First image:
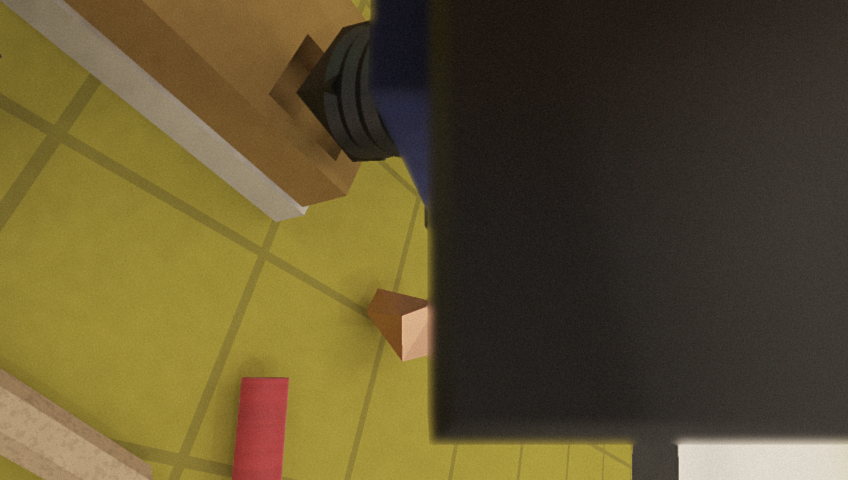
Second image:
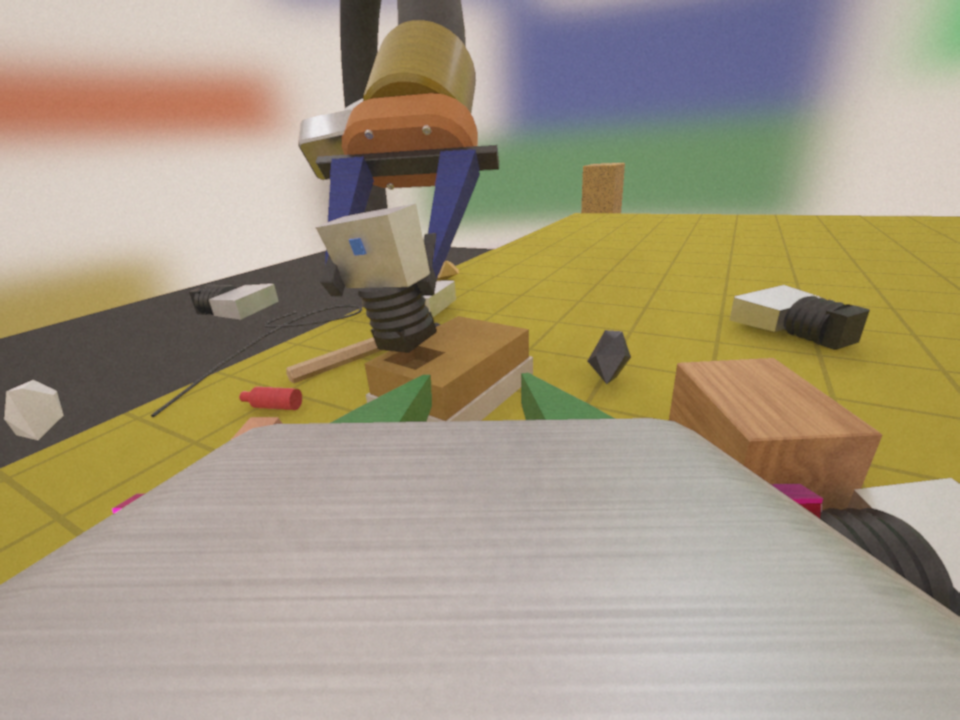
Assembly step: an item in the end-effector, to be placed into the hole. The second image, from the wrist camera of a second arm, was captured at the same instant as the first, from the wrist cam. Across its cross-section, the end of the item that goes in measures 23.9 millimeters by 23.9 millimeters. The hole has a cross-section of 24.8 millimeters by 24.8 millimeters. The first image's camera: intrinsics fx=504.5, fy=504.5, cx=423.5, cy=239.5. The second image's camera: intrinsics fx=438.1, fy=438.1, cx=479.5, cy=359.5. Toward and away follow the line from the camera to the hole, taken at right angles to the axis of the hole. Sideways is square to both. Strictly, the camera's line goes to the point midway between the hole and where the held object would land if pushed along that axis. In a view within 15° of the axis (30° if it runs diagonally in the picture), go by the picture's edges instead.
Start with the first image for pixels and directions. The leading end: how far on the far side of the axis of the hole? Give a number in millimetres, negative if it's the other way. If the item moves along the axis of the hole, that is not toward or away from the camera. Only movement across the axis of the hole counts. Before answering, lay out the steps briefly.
The first image: leading end at [344, 96], hole at [321, 97]
The second image: leading end at [408, 341], hole at [414, 356]
Let g be the gap along the axis, d the offset away from the first image's camera, and s the offset downward in the first image
s ≈ 2.0 mm
In the first image it looks 5.5 mm out along the axis: 0.72 g + 0.69 d - 0.01 s = 5.5
In the second image it looks 8.5 mm out along the axis: 0.91 g - 0.39 d - 0.13 s = 8.5
Solving: g = 9.0 mm, d = -1.4 mm
=> -1.4

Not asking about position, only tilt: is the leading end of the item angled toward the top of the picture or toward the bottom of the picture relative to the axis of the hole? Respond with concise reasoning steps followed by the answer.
Leading end at [344, 96]
10 mm back along its center line: [373, 92]
If it were straight, that would be at [372, 84]
The difference has a component of 7.5 px toward the bottom of the picture
At about 4.22 px/mm, that's 7.5 / 4.22 = 1.8 mm
Its tail end leans asin(1.8 / 10) = 10° that way, so its leading end points toward the top of the picture
=> up

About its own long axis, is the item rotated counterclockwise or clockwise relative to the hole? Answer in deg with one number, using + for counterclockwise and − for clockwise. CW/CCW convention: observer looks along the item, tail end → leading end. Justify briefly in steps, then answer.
Across its leading end, its midline runs from [318, 60] to [367, 128]
Matched to the hole, that would run from [318, 61] to [367, 128]
So it's rolled about 0°
=> 0

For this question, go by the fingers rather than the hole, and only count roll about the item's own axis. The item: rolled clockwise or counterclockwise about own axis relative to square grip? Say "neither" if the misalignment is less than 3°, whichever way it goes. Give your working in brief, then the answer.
Across its leading end, its midline runs from [318, 60] to [367, 128]
Square in the fingers, that would run from [311, 77] to [373, 112]
So it's rolled about 26° clockwise
=> clockwise
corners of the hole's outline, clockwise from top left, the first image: [307, 33], [365, 101], [335, 161], [268, 94]
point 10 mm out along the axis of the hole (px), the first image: [347, 86]
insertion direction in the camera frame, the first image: [-0.79, 0.13, 0.61]
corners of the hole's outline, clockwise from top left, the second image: [382, 360], [413, 344], [445, 352], [415, 370]
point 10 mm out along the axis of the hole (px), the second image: [412, 339]
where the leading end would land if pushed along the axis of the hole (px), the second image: [410, 356]
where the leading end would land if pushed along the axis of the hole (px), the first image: [321, 106]

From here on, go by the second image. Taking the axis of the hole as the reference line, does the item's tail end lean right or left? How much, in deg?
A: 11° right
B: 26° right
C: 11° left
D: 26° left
C

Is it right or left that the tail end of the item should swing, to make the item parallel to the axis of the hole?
right

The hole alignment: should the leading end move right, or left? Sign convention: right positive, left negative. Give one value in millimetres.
2.3

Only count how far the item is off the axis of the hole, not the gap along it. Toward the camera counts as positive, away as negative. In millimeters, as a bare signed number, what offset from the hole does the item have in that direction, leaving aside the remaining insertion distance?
-0.7

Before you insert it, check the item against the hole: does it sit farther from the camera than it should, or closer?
Farther
